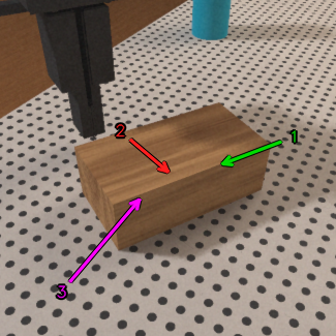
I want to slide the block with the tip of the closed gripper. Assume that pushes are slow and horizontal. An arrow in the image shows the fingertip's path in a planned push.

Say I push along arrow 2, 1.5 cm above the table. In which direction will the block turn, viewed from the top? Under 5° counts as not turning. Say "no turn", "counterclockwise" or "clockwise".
no turn
